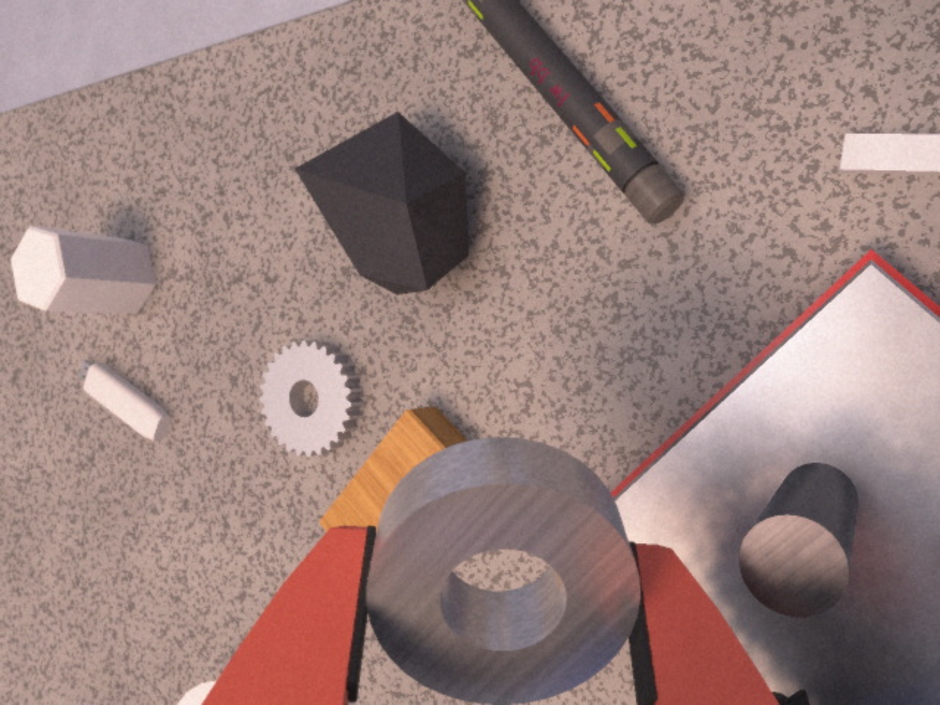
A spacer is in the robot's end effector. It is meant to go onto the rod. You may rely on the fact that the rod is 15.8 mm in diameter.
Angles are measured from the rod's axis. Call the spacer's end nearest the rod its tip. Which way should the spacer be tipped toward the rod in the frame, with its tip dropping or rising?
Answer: dropping
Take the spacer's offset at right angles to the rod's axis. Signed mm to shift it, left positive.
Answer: -40 mm
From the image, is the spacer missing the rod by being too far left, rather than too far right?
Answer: Yes
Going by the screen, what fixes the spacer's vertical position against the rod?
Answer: Bring it lower
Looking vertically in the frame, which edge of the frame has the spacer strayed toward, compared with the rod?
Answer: The top edge
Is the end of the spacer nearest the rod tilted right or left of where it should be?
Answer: left
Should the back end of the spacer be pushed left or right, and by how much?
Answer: Left, 26°
